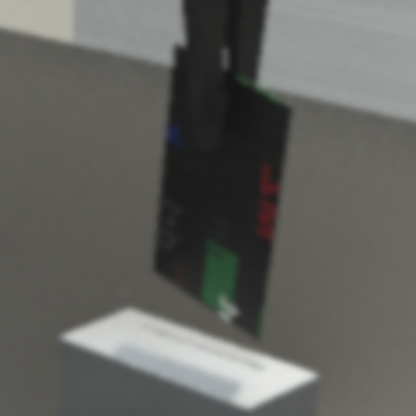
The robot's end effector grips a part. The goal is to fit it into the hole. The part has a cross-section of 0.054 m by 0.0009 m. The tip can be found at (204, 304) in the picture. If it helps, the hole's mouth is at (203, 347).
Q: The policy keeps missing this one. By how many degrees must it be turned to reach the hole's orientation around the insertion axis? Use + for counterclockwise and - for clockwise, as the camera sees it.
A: 7°
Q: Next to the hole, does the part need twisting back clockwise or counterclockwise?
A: counterclockwise
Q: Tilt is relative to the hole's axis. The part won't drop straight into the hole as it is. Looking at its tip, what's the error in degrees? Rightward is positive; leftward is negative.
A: -3°
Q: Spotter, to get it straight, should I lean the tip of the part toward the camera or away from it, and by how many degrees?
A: Toward the camera, 10°
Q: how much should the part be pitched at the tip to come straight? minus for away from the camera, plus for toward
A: +10°
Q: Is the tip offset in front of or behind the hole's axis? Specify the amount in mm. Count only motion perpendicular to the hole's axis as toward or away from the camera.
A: Can't tell exactly from this view: probably between 11.0 mm in front and 2.0 mm behind. I'd look again from closer, or from another side.
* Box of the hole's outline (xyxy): [145, 326, 264, 369]
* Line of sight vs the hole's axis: 67 degrees
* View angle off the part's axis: 58 degrees
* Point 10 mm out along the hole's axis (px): (204, 320)
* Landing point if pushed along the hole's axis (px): (202, 347)
